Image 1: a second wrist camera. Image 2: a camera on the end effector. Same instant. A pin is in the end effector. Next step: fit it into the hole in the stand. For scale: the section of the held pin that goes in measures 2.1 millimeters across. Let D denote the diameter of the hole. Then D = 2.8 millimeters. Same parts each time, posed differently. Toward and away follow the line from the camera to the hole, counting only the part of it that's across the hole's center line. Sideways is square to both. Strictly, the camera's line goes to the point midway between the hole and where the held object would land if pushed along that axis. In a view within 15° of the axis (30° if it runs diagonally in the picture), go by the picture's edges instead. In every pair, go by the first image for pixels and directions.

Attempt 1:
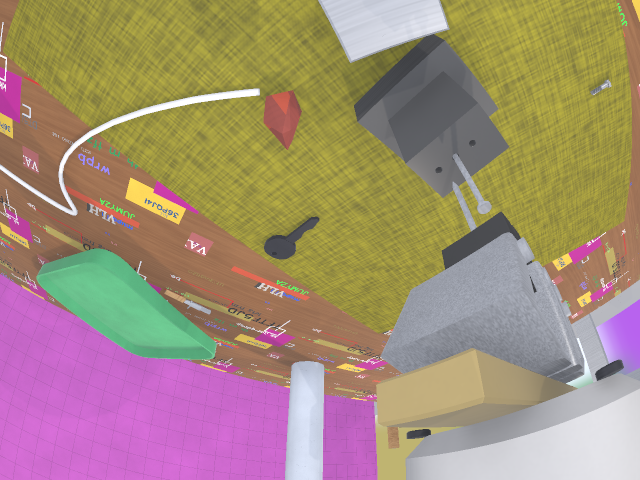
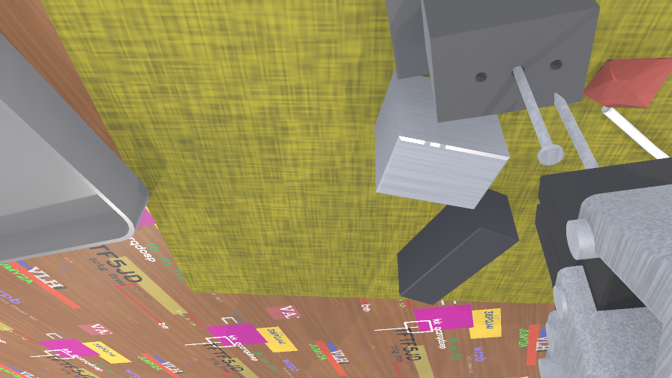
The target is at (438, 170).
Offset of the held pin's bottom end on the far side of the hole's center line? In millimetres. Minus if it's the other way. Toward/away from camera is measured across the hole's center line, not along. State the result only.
-1
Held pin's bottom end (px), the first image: (452, 181)
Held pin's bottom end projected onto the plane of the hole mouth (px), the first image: (444, 165)

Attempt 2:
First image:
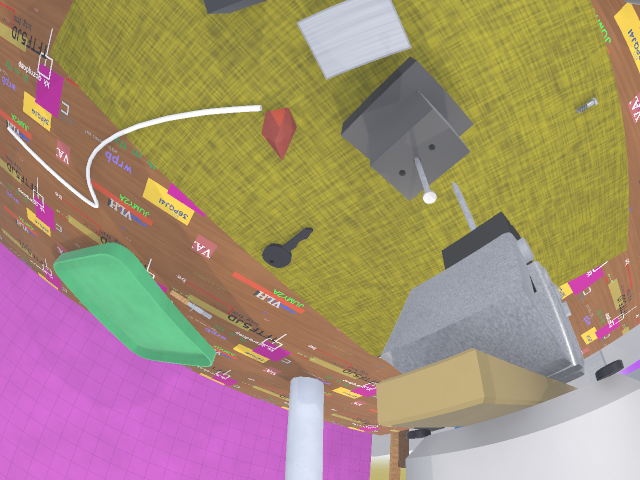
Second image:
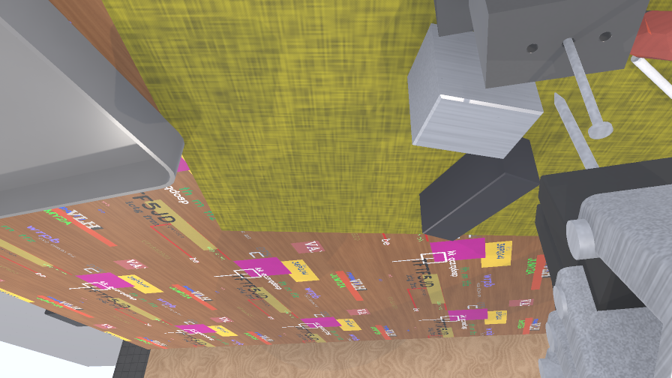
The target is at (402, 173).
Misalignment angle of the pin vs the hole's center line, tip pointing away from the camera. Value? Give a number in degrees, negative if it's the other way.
-9
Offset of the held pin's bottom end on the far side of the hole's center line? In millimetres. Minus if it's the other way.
-1
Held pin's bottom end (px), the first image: (452, 181)
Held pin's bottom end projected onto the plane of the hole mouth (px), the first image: (440, 156)

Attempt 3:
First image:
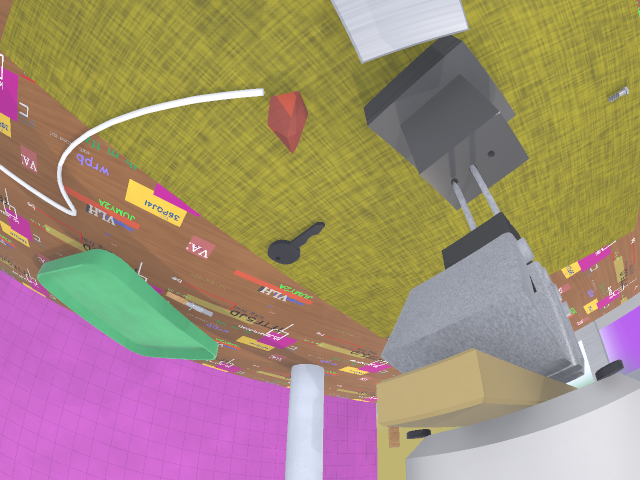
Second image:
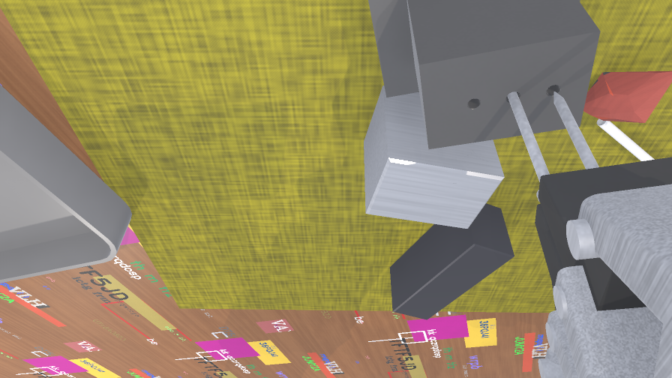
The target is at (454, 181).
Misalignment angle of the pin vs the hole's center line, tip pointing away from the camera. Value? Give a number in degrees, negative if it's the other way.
0
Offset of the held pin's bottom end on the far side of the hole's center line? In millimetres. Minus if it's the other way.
0
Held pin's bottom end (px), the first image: (453, 181)
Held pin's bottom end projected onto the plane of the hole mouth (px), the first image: (453, 181)
